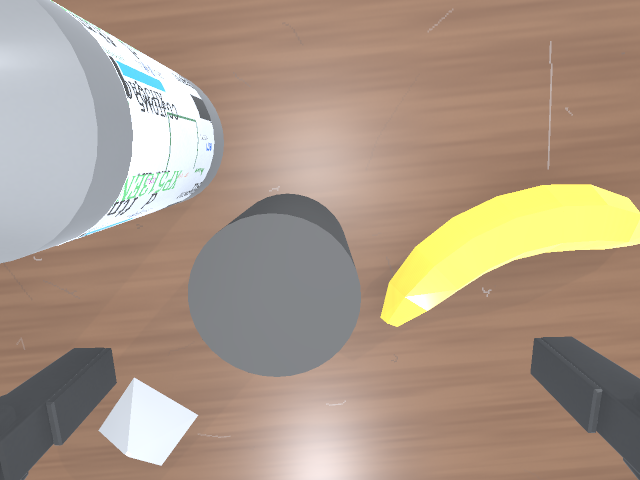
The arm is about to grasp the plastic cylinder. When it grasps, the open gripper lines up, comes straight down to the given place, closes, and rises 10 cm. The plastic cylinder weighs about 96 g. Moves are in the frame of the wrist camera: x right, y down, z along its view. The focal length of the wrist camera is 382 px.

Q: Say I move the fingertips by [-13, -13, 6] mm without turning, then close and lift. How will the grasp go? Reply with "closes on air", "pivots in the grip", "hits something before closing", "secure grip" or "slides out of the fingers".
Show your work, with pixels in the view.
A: Open fingertips: [81, 309] and [472, 300]
Their height above the table: 58 mm
Way in: clear.
Between the pads: nothing. They close 4 mm short of it.
Answer: closes on air
